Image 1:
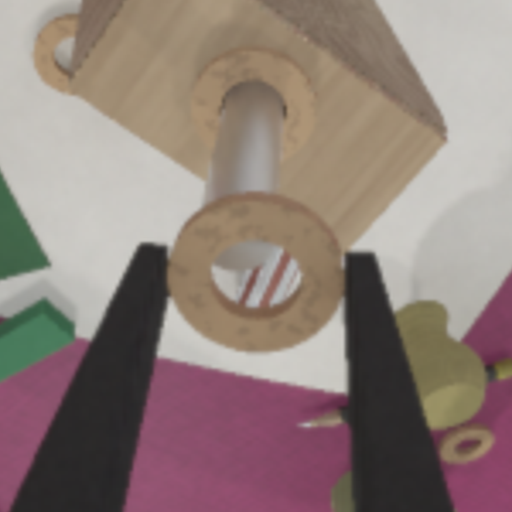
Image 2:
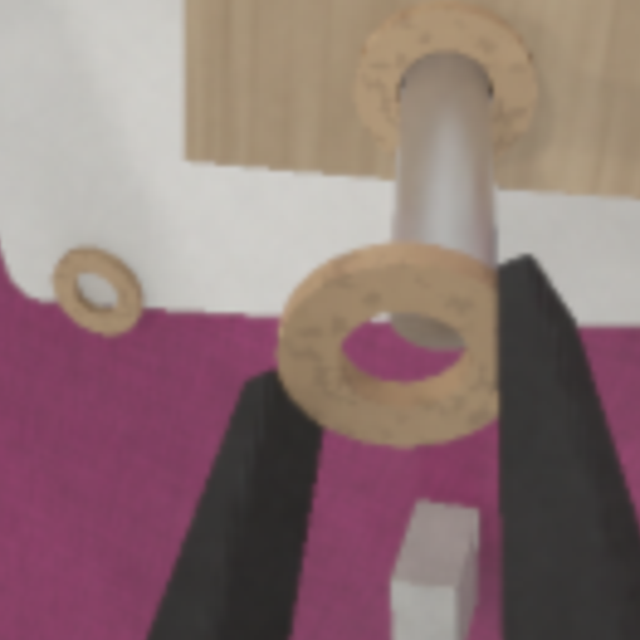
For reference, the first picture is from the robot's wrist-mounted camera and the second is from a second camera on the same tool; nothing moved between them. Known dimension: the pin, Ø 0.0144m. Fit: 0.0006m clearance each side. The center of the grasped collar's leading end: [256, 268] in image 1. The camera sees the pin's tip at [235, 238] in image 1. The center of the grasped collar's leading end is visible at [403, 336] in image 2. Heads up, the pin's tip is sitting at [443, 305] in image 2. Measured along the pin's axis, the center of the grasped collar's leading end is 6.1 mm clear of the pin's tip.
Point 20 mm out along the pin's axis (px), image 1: [226, 304]
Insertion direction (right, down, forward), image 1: [0.00, -0.34, 0.94]
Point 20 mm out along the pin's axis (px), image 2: [442, 413]
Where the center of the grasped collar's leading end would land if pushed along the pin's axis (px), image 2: [405, 306]
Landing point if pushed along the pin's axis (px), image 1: [258, 249]

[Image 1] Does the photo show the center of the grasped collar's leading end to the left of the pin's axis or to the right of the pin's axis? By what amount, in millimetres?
4.3 mm right

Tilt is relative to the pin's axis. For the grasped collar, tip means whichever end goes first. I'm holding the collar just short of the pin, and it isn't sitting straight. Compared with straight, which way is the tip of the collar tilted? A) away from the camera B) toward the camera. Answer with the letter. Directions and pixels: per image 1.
A
